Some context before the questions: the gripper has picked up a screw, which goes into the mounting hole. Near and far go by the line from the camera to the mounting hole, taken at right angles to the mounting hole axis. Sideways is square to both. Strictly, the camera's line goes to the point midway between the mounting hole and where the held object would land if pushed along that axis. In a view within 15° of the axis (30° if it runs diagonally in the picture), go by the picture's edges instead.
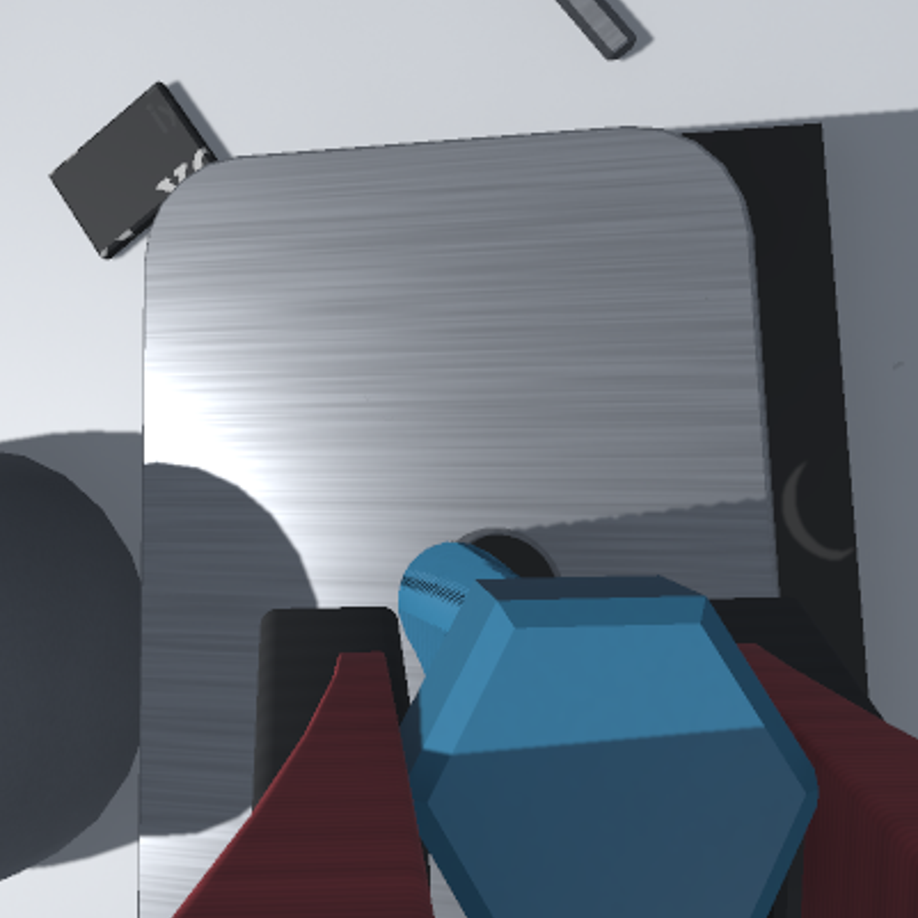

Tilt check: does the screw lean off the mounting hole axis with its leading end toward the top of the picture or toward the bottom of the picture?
Up
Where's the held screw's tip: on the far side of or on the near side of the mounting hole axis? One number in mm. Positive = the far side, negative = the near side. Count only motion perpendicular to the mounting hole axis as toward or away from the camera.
3.5
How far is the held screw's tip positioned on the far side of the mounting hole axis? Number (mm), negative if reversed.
3.5
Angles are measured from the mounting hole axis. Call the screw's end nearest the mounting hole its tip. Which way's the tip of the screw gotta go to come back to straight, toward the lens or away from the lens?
Toward
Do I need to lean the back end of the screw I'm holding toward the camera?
No.
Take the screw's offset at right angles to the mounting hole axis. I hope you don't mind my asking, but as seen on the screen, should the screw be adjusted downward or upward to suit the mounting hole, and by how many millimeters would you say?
Downward, 1.7 mm
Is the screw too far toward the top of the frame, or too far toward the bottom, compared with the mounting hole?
Too far toward the top
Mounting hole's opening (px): (498, 597)
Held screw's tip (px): (453, 599)
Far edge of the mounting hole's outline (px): (446, 623)
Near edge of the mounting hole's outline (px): (550, 571)
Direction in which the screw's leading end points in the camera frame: [-0.01, 0.19, 0.98]
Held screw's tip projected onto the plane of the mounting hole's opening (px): (461, 595)
